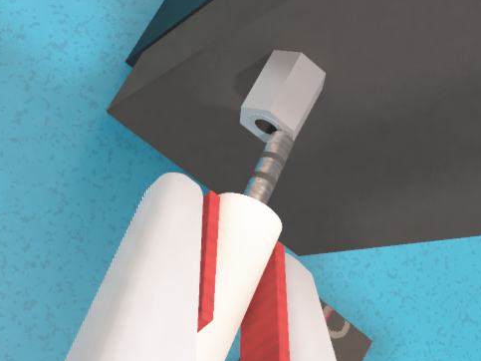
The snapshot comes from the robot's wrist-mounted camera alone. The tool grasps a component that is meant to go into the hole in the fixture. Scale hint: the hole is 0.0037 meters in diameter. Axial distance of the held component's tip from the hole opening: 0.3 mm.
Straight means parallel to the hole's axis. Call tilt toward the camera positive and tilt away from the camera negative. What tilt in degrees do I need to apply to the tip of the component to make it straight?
+8°
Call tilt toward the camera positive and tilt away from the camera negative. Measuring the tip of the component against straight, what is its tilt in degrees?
-8°
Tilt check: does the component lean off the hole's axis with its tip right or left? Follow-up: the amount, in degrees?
3° left
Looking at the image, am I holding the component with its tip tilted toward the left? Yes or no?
Yes
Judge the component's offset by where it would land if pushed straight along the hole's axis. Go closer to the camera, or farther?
Farther.
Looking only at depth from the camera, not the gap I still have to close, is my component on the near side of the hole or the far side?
It's on the near side.
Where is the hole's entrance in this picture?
(266, 126)
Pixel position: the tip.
(283, 136)
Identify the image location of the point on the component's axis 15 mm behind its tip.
(244, 221)
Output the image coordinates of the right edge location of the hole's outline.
(277, 133)
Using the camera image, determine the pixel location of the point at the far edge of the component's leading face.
(281, 140)
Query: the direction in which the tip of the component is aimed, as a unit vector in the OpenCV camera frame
[0.39, -0.82, 0.41]
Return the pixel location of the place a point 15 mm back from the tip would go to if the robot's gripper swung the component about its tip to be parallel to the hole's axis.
(235, 223)
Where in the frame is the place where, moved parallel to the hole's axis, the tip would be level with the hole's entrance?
(284, 134)
